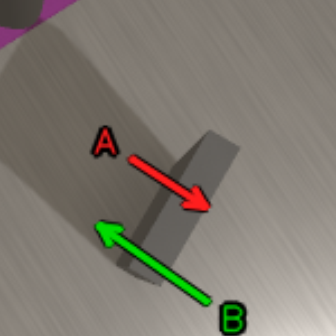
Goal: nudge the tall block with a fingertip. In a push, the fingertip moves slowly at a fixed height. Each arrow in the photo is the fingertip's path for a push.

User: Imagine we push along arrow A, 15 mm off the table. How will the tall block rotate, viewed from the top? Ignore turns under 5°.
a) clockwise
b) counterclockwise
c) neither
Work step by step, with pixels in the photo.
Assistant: The push goes from (132, 159) to (205, 206).
In the photo, it goes mostly right.
The center of mass is at (167, 216). Projected to the push's height, it's at (157, 221).
The push's line passes above the center of mass.
Pushing right, above the center of mass, turns it clockwise.
Answer: a
